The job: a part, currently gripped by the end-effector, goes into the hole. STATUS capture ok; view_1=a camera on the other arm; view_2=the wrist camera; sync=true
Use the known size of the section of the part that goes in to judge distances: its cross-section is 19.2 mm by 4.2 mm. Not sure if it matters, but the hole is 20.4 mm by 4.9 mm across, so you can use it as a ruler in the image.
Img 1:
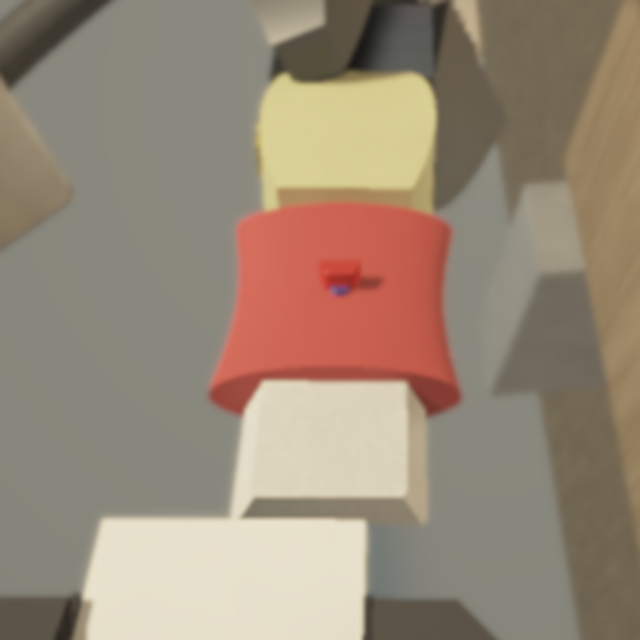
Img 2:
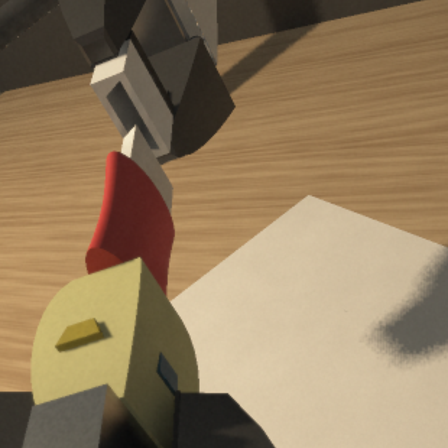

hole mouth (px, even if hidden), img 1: [236, 550]
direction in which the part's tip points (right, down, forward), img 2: [0.00, -0.54, 0.84]
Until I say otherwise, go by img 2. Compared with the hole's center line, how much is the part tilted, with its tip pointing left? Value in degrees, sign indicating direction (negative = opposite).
0
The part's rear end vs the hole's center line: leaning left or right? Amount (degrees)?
0°
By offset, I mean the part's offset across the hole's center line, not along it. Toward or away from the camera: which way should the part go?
Toward the camera
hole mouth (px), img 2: [131, 119]
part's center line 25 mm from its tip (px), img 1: [338, 336]
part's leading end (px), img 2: [147, 158]
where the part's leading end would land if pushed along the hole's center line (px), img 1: [326, 553]
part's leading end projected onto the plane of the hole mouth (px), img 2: [148, 146]
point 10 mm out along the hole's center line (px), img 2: [126, 143]
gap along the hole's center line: 5 mm
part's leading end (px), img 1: [328, 511]
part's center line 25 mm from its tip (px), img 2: [137, 229]
